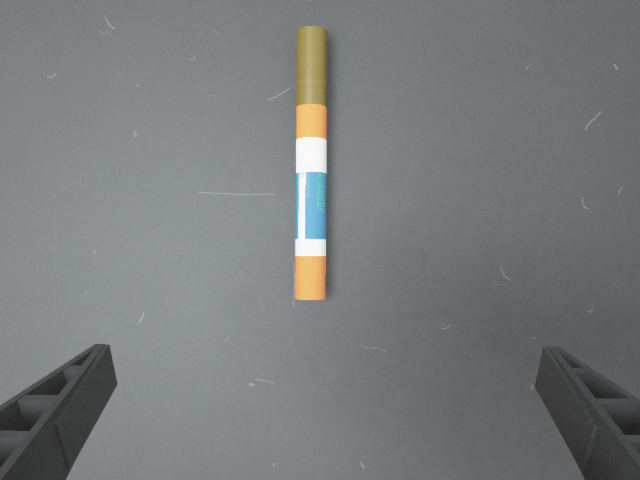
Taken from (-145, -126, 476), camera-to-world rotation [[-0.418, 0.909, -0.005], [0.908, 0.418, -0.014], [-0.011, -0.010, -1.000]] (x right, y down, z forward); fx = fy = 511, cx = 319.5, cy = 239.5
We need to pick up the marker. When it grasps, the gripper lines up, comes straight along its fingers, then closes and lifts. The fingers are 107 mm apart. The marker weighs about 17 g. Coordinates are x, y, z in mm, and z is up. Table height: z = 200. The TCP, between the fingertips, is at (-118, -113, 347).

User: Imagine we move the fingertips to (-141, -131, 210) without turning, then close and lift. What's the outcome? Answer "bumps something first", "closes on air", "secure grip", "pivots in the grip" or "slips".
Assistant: secure grip
